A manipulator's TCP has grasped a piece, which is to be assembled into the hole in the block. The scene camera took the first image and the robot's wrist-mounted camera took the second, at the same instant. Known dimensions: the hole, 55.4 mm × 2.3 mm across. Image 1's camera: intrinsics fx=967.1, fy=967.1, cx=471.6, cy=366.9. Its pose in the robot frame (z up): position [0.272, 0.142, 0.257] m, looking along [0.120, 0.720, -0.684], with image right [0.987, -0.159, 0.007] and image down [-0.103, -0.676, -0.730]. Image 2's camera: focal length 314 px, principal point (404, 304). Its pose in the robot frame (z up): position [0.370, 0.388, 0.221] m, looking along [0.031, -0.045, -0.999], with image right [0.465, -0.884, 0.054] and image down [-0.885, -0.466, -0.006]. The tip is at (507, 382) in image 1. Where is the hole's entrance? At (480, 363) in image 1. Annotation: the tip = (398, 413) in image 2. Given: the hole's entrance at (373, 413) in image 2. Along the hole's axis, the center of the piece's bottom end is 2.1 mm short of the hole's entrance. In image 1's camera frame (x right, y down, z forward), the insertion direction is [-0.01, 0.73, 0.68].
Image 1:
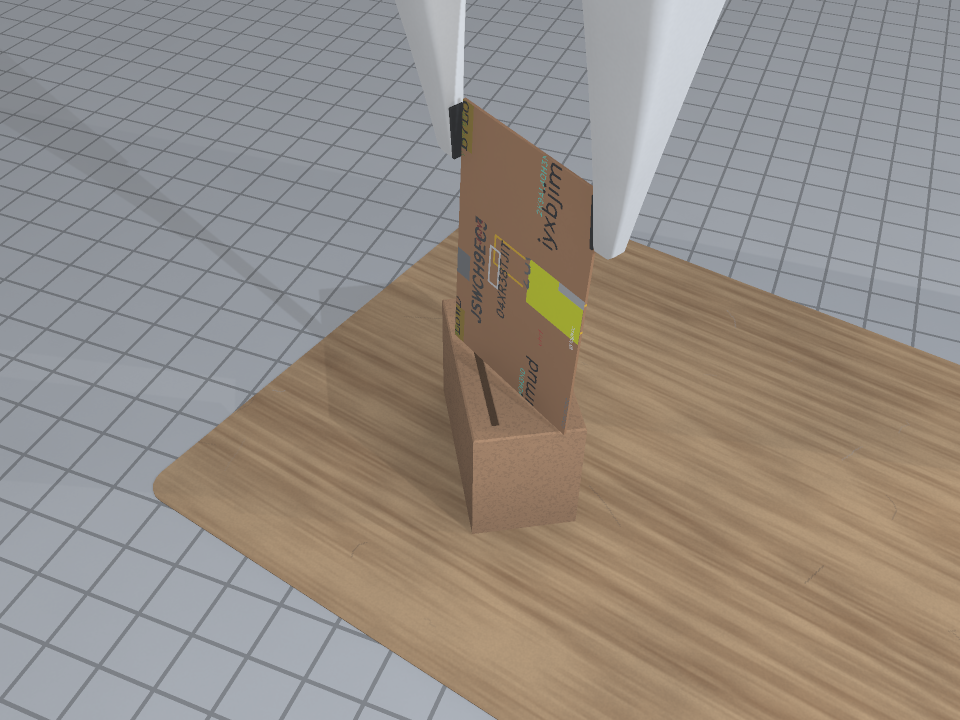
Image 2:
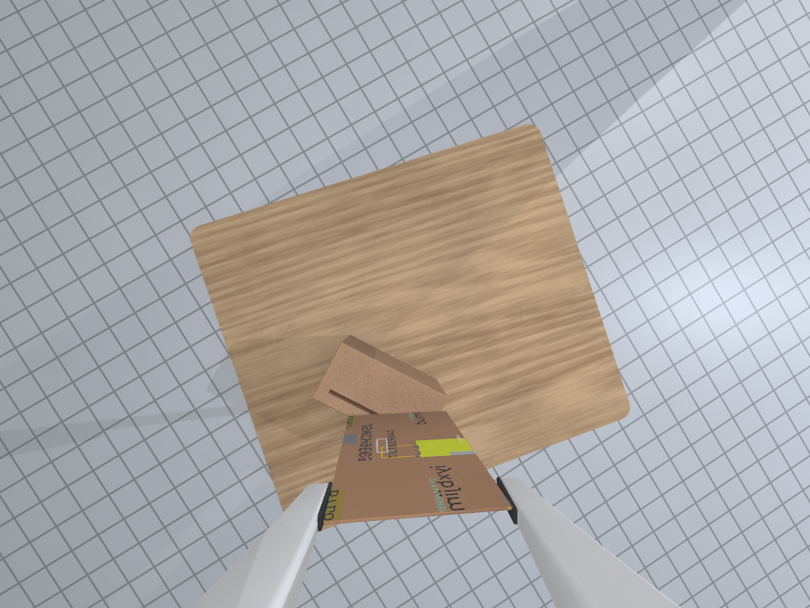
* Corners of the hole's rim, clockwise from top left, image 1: (463, 309), (470, 309), (499, 424), (491, 425)
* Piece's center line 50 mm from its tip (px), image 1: (519, 256)
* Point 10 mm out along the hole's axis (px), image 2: (372, 420)
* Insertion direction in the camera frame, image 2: [-0.05, 0.01, 1.00]
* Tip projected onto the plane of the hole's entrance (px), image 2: (398, 412)
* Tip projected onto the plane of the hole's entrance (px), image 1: (507, 386)

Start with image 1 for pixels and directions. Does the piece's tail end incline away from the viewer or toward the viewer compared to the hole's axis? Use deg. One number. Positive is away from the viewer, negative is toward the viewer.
-2

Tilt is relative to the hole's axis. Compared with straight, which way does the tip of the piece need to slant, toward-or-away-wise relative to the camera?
Toward the camera

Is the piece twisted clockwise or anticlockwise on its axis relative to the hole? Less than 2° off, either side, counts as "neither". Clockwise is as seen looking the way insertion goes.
Anticlockwise

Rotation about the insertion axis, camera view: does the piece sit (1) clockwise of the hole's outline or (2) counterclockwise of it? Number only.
2

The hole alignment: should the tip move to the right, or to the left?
Left

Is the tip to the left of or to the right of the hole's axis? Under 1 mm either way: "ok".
Right

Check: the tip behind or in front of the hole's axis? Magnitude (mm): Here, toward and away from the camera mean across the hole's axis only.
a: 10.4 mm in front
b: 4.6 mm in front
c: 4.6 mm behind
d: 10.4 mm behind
a

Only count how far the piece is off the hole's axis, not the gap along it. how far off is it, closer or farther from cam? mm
closer, 10.4 mm

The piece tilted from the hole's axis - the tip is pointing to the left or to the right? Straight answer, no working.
Left
